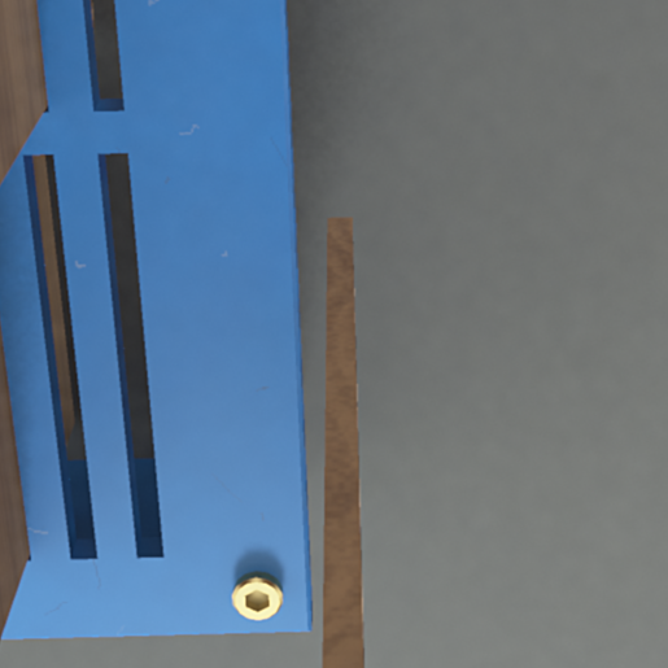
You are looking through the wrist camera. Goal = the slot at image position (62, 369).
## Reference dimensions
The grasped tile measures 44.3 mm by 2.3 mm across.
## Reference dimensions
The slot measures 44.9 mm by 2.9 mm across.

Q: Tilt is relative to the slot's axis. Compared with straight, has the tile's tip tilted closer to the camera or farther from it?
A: Closer to the camera.
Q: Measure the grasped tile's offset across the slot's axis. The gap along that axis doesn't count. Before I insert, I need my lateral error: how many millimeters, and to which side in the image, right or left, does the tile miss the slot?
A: 28 mm, right
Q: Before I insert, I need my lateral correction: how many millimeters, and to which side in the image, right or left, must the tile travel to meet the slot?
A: 28 mm, left
